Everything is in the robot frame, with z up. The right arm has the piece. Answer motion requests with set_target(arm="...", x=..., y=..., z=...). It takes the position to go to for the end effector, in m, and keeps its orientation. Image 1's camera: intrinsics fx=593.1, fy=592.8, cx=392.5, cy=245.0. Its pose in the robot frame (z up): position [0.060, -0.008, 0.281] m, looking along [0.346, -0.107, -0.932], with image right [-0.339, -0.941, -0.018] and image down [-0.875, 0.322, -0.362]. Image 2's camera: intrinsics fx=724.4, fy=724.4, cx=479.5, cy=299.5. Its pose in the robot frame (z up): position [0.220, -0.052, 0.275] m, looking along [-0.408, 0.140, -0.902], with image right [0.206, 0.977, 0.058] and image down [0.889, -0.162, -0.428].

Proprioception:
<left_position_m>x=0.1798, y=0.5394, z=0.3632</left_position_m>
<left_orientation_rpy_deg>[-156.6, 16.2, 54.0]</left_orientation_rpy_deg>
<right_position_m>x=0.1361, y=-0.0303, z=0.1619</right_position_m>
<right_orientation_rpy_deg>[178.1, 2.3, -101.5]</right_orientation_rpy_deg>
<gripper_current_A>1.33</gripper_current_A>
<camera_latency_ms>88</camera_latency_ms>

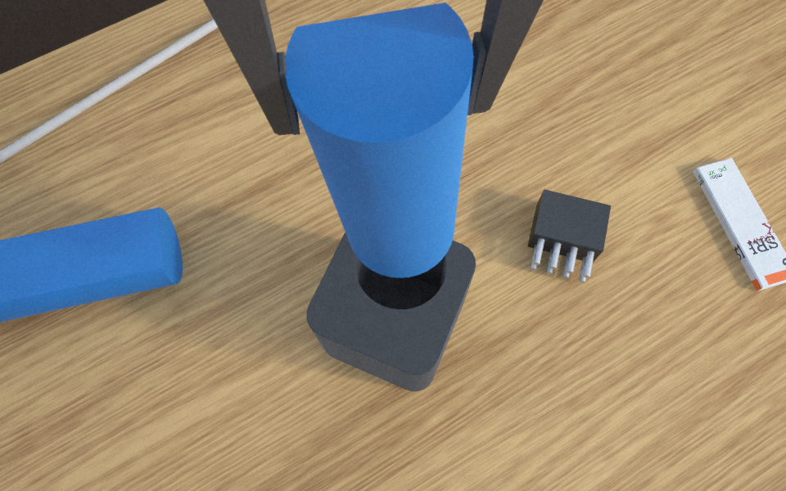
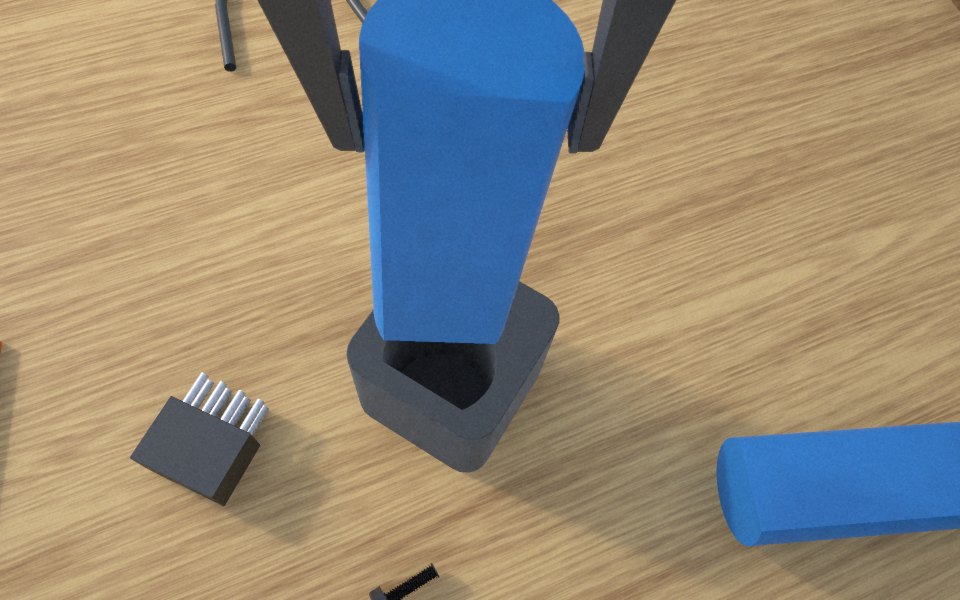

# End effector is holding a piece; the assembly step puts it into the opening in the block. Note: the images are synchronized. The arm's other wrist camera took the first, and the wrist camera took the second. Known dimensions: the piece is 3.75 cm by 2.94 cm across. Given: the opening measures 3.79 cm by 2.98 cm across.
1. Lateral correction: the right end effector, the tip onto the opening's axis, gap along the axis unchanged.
set_target(arm="right", x=0.1361, y=-0.0302, z=0.1619)
